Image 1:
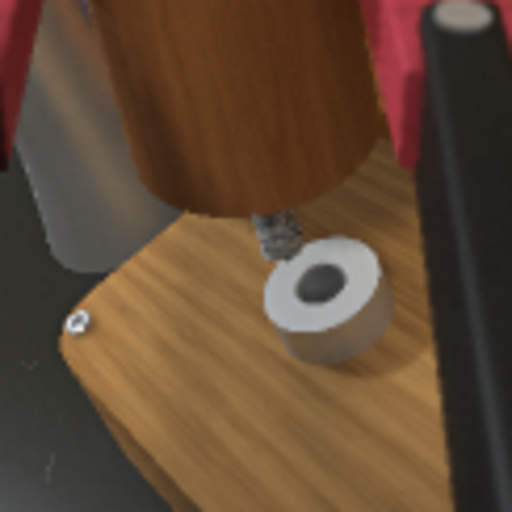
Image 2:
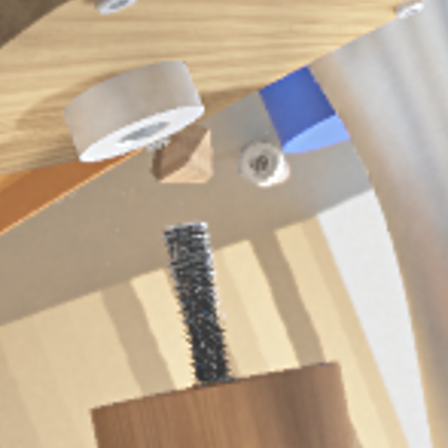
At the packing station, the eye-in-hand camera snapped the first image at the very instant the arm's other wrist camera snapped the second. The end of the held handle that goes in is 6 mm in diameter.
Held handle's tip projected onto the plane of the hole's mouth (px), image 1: [320, 321]
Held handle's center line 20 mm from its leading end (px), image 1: [255, 132]
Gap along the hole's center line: 14 mm
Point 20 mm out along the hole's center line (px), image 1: [269, 181]
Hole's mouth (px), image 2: [142, 134]
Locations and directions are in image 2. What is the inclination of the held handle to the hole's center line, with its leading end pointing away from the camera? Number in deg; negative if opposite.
1
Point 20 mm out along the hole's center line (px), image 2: [198, 271]
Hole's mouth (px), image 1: [320, 283]
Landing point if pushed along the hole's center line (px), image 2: [141, 122]
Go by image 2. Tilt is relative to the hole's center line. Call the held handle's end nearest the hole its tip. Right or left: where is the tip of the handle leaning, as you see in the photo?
right
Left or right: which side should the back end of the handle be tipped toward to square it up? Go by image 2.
Right
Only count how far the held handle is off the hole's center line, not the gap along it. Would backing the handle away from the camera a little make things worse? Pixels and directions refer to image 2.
No
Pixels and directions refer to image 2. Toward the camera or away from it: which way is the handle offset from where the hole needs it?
Toward
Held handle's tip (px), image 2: [183, 225]
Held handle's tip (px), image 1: [282, 247]
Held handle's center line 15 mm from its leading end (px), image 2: [206, 342]
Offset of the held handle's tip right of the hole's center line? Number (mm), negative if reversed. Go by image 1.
-2
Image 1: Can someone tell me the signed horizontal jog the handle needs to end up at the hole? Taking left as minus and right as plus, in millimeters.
+2 mm
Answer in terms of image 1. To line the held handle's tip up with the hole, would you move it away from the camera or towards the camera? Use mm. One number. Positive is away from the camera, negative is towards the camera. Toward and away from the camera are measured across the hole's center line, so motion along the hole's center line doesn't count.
7
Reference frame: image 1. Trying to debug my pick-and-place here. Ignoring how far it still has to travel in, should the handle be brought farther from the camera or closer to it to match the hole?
Farther
